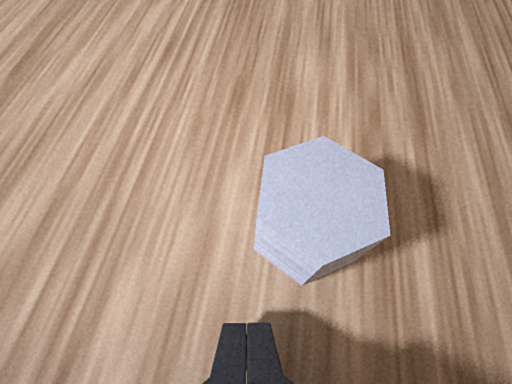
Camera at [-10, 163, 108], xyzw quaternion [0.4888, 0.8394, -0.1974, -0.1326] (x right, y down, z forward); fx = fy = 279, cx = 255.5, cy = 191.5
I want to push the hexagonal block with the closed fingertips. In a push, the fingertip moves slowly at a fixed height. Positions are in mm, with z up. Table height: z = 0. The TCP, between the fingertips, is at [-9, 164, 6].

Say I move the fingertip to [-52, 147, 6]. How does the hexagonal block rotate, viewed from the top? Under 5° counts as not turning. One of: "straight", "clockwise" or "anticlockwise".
clockwise

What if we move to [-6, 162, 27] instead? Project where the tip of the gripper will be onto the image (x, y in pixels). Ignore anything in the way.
[237, 350]
